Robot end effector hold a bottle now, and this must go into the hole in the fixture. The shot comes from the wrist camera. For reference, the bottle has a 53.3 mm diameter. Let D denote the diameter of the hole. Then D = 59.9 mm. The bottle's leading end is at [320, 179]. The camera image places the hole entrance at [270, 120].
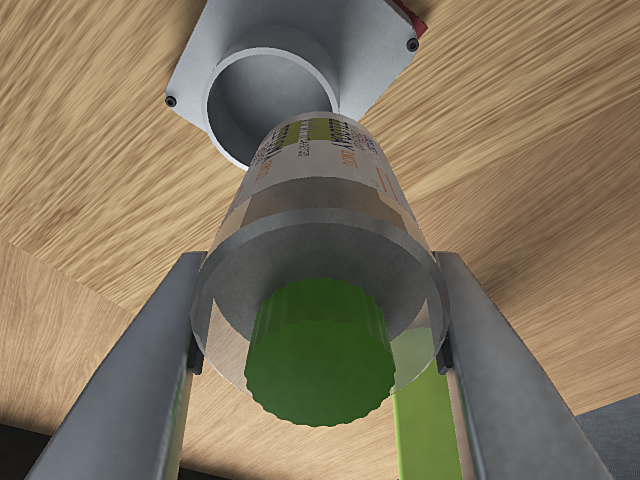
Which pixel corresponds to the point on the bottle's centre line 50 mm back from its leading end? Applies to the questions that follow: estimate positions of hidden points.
[320, 241]
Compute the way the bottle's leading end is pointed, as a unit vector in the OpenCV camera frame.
[0.00, -0.48, 0.88]
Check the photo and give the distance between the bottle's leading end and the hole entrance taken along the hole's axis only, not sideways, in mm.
44.9 mm
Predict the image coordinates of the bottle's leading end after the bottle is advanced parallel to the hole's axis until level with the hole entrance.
[324, 125]
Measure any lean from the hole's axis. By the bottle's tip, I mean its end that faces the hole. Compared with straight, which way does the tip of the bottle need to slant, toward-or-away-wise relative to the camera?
Toward the camera
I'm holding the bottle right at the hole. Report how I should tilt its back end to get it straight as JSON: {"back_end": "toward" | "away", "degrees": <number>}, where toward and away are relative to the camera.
{"back_end": "away", "degrees": 15}
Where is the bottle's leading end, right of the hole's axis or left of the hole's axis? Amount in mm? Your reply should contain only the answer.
Right, 25.5 mm
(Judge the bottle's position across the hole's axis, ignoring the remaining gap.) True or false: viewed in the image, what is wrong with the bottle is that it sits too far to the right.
True
